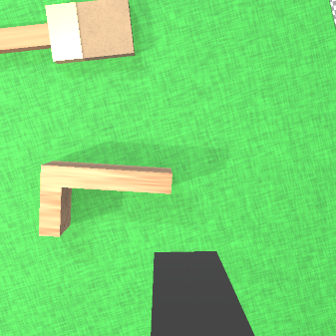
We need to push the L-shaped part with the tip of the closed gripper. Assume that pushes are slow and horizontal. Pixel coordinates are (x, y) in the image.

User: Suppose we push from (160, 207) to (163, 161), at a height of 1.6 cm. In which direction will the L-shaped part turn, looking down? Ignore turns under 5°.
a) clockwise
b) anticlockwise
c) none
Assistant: b
